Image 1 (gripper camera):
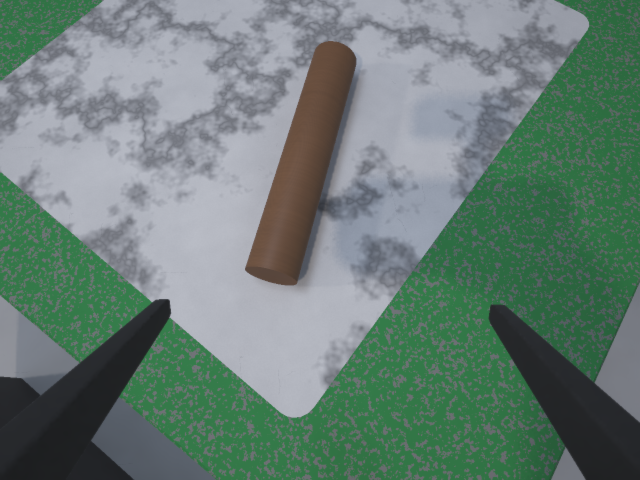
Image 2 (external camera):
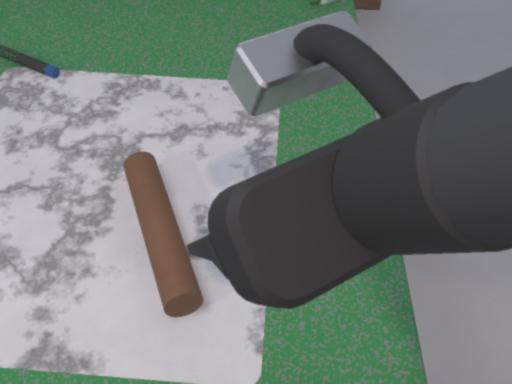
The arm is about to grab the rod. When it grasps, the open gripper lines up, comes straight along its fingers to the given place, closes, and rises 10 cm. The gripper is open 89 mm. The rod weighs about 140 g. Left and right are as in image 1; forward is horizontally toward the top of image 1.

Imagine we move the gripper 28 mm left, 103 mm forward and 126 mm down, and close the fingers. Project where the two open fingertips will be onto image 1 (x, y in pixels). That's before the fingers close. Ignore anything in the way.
(214, 190) and (351, 191)

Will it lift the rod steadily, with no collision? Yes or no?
No

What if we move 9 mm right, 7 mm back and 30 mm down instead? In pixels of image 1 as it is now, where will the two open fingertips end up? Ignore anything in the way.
(225, 344) and (487, 349)

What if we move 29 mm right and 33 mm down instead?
(283, 325) and (538, 330)

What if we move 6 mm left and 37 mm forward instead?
(167, 190) and (453, 193)

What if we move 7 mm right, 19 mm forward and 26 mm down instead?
(222, 269) and (475, 273)

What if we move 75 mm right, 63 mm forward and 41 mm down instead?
(399, 178) and (613, 180)
